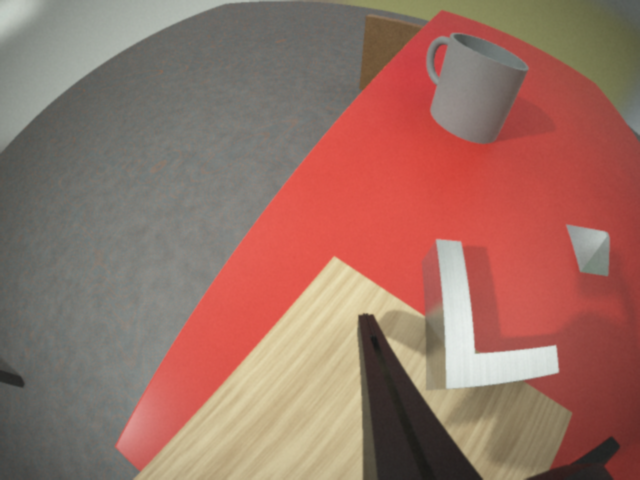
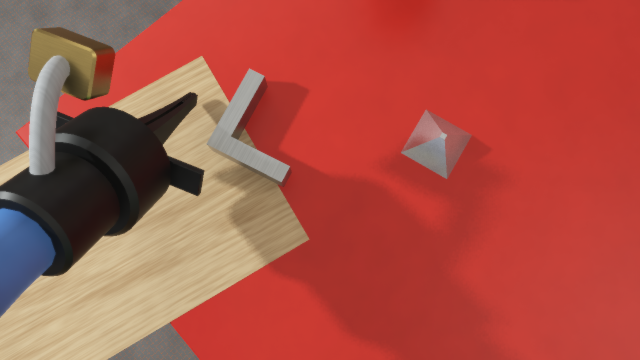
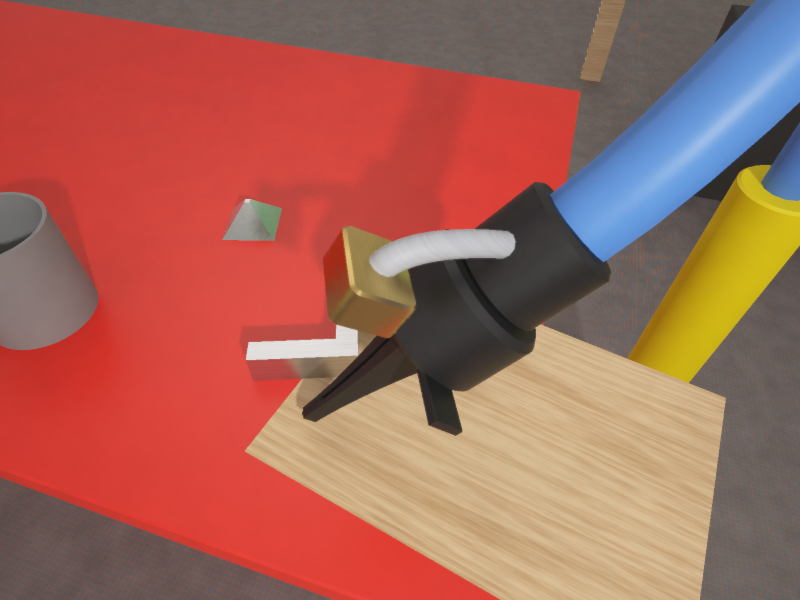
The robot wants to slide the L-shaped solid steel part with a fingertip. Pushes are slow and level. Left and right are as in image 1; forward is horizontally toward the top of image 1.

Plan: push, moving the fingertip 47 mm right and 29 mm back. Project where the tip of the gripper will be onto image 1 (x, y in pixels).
[451, 366]

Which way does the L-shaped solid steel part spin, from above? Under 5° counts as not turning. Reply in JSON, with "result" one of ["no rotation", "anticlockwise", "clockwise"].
{"result": "anticlockwise"}

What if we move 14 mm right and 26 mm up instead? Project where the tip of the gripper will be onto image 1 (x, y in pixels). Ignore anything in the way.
[403, 306]
